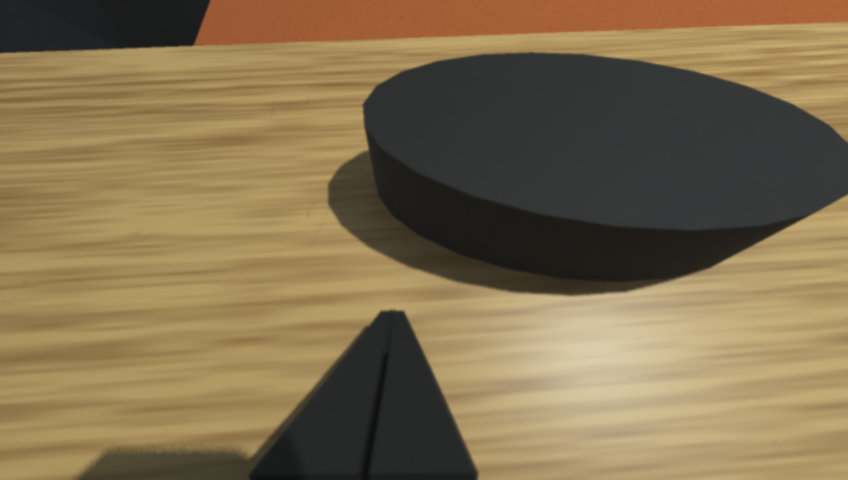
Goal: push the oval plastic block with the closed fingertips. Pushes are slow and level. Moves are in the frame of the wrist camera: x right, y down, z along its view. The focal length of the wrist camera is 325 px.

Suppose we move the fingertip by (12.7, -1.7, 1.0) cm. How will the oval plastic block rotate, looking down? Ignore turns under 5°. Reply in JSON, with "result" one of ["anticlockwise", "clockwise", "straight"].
{"result": "straight"}
